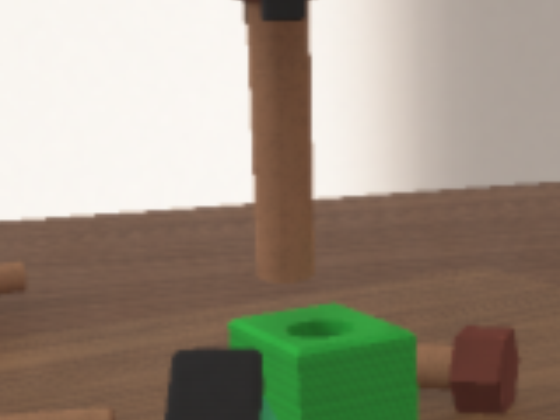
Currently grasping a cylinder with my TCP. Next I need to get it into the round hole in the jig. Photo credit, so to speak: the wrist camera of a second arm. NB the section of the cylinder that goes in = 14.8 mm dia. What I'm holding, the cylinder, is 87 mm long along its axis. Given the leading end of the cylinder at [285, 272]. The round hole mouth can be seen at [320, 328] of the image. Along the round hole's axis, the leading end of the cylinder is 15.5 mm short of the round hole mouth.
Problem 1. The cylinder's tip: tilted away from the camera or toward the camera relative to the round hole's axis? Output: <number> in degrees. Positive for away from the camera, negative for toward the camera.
11.4
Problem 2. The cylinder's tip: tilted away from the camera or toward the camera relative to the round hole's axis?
Away
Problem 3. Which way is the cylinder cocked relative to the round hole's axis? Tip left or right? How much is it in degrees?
Left, 1.3°
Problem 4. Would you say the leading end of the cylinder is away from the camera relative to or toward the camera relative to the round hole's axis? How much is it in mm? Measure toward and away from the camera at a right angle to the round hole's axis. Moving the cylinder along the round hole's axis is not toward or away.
Can't tell exactly from this view: somewhere between 5 mm toward and 11 mm away. I'd look again from closer, or from another side.
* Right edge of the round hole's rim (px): [356, 326]
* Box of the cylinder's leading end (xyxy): [256, 261, 314, 283]
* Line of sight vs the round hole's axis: 76.3°
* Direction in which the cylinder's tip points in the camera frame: [0.00, 0.92, 0.40]
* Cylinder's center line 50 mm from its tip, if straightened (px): [275, 72]
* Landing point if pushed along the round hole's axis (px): [289, 331]
